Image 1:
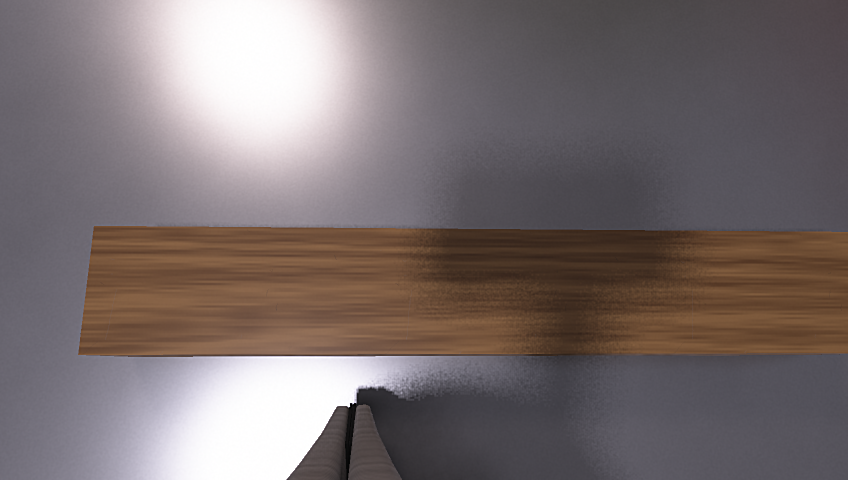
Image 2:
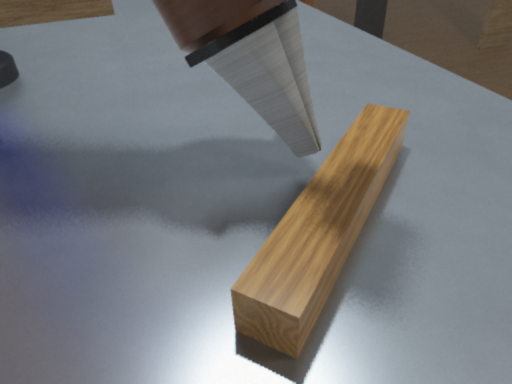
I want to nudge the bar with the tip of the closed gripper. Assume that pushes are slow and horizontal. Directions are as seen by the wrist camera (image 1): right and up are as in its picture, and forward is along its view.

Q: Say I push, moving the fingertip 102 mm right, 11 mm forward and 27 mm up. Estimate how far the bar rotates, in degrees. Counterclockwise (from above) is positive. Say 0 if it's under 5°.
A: 8

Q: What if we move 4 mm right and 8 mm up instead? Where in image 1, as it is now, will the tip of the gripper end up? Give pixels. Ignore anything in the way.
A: (371, 400)

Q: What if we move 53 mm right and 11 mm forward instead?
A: (564, 419)

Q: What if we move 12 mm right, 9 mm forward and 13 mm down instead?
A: (406, 471)

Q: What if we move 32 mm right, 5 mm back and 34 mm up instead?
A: (489, 290)
